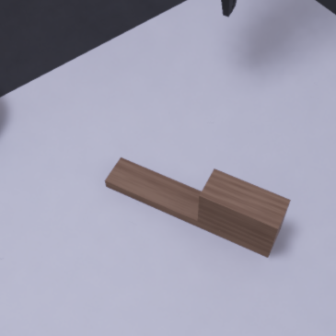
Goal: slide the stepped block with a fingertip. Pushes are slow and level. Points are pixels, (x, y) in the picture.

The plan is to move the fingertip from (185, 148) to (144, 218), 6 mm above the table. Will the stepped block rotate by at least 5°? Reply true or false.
true
